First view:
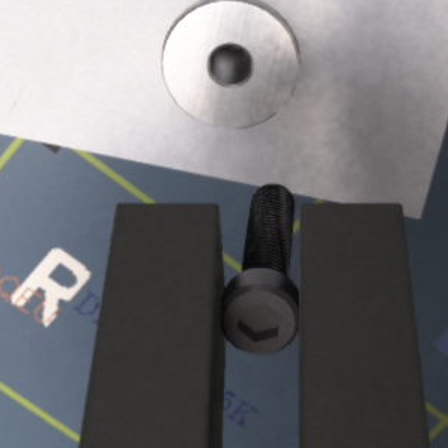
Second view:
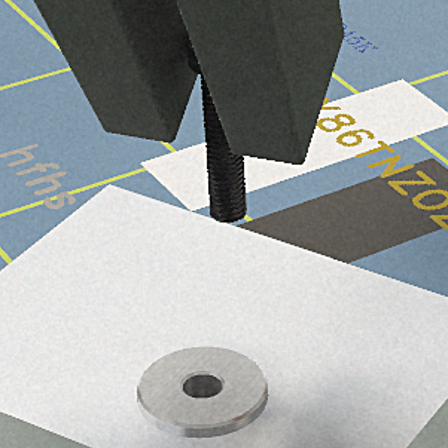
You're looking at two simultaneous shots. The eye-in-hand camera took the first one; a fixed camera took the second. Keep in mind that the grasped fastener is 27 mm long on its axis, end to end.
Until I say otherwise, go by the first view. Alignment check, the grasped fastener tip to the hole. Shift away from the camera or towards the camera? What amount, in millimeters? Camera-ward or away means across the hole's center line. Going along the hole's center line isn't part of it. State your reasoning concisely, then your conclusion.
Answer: The first view: tip at (273, 202), hole at (230, 65)
The second view: tip at (228, 213), hole at (202, 384)
Let g be the gap along the axis, d the offset away from the first view's camera, and s the offset to the right in the first view
s ≈ 6.6 mm
In the first view it looks 14.5 mm out along the axis: 0.32 g + 0.95 d - 0.05 s = 14.5
In the second view it looks 22.2 mm out along the axis: 0.78 g - 0.55 d - 0.28 s = 22.2
Solving: g = 33.8 mm, d = 4.2 mm
Answer: 4.2 mm towards
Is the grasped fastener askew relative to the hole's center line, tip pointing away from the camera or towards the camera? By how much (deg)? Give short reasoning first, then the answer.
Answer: If it were straight, the grasped fastener would be seen about 24° from end-on
It's seen about 25° from end-on
Its back end leans 25 - 24 = 1° away from the camera, so its tip points towards the camera
Answer: 1° towards
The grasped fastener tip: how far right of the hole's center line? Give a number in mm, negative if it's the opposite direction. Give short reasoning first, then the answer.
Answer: Tip at (273, 202), hole at (230, 65)
Gap along the axis ≈ 33.7 mm
Pushed straight in, it lands at (276, 100)
Its miss has a component of 49.5 px right
Scale that way ≈ 7.48 px/mm
Offset = 49.5 / 7.48 = 6.6 mm
Answer: 6.6
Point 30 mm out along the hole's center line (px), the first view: (218, 149)
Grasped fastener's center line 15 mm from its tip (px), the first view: (266, 264)
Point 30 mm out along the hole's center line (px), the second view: (198, 209)
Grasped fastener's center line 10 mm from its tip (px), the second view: (224, 149)
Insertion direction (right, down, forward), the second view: [-0.03, 0.87, 0.49]
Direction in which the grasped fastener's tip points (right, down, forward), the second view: [0.01, 0.87, 0.50]
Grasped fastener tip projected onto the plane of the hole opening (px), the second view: (231, 413)
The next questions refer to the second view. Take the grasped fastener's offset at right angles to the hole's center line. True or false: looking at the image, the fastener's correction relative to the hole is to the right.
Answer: False
